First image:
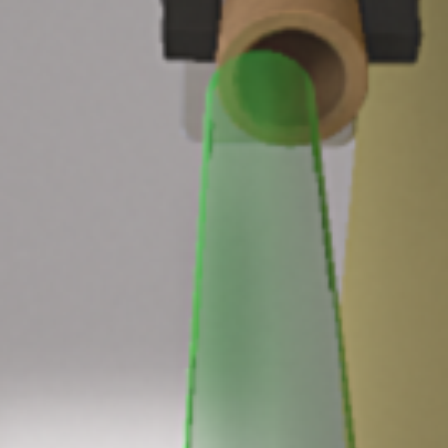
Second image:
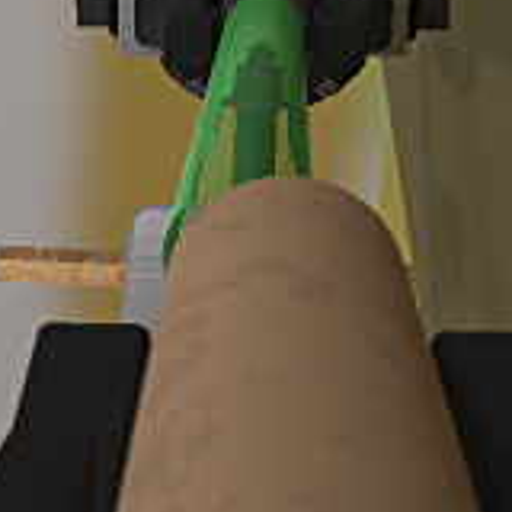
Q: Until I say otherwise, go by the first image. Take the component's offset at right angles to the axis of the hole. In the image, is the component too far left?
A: Yes

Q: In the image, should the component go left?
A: No

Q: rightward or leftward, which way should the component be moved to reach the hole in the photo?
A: rightward
